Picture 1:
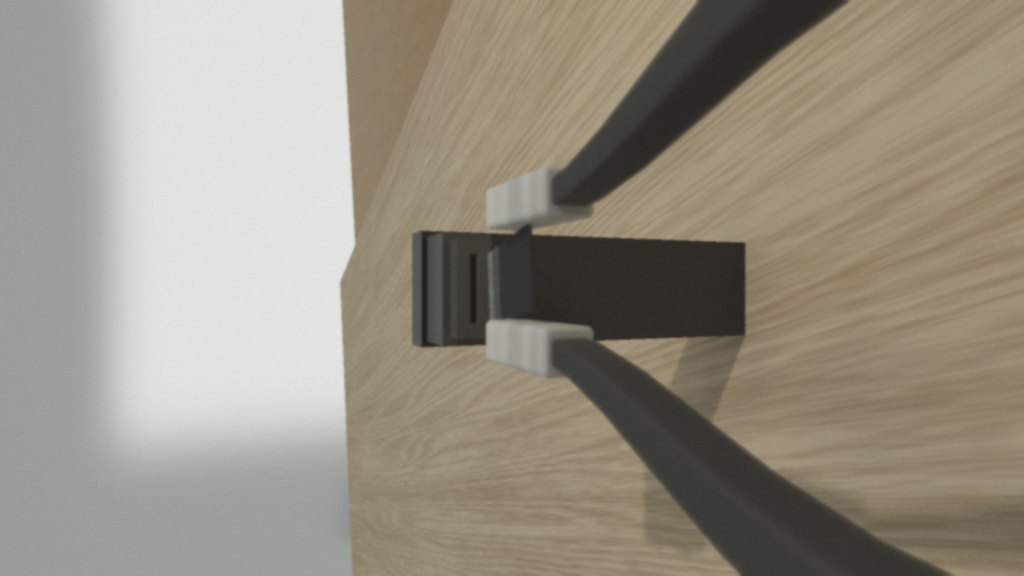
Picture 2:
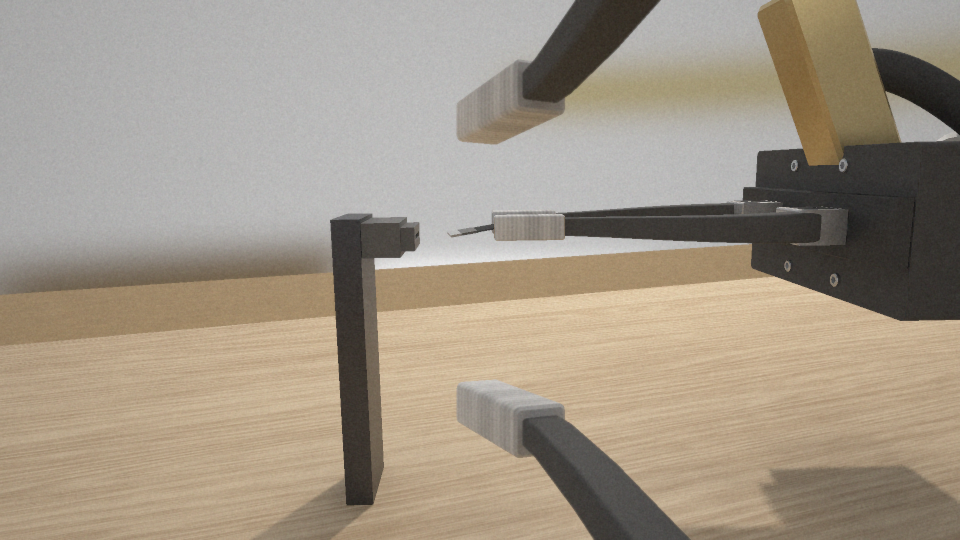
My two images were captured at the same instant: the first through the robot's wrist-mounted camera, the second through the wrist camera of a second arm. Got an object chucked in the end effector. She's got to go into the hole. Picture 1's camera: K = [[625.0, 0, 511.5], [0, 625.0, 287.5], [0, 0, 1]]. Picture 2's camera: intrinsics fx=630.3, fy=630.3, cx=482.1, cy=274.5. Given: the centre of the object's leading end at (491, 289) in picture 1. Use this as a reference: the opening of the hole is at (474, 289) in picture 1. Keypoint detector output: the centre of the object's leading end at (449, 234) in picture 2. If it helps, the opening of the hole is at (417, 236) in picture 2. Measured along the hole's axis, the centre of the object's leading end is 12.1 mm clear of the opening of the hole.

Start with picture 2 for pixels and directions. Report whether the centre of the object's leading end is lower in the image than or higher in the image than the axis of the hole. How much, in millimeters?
0 mm
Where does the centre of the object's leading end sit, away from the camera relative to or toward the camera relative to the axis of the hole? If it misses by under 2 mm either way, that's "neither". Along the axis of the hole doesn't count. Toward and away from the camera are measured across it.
neither
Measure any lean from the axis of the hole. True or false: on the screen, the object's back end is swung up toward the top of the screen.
True
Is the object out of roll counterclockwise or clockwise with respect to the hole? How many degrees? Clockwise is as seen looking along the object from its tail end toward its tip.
0.0 degrees
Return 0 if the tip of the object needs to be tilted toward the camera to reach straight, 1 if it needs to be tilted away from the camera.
1
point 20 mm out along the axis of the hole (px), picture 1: (506, 289)
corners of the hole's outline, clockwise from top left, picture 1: (470, 254), (477, 254), (477, 323), (470, 323)
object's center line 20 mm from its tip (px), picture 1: (513, 276)
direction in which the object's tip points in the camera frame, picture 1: [-0.25, 0.12, 0.96]
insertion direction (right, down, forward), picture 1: [-0.39, 0.00, 0.92]
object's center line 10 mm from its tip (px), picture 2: (474, 229)
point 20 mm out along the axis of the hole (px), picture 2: (469, 235)
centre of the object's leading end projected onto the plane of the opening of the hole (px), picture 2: (417, 235)
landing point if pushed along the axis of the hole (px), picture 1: (472, 289)
